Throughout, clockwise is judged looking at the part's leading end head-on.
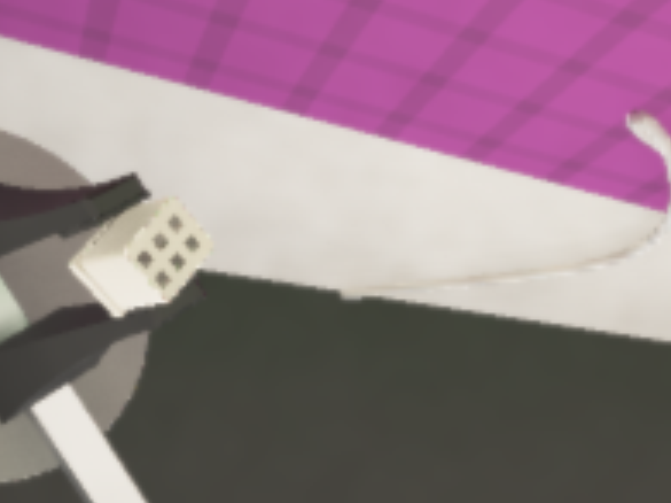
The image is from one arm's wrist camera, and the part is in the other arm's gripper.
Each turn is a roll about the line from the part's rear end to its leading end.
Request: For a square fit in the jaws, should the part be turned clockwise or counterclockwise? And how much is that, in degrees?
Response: 15° clockwise

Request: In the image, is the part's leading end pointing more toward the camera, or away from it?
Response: toward
